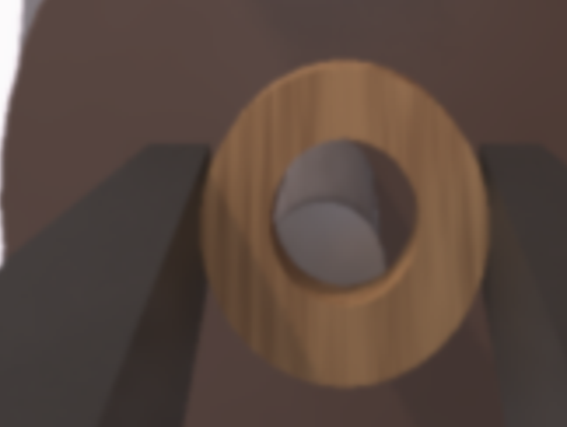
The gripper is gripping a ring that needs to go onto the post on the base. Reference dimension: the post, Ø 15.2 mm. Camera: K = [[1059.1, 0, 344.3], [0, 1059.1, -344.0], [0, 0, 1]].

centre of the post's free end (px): (323, 270)
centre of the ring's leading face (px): (344, 205)
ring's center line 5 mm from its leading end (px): (344, 214)
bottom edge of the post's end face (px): (322, 340)
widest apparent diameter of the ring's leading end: 298 px
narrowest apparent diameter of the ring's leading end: 269 px
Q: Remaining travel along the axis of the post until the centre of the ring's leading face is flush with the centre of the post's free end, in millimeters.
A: Can't tell exactly when looking along the axis: roughly 0 to 10 mm. A side view would settle it.
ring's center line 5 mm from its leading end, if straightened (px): (344, 214)
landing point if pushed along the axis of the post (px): (344, 204)
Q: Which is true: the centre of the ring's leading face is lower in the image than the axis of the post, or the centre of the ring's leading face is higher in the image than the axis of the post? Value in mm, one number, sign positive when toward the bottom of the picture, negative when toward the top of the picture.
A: -7
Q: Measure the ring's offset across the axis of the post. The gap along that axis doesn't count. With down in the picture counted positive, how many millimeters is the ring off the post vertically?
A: -7 mm
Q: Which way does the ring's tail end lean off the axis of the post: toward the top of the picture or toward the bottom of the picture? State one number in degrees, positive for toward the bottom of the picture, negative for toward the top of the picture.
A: 0
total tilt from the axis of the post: 0°
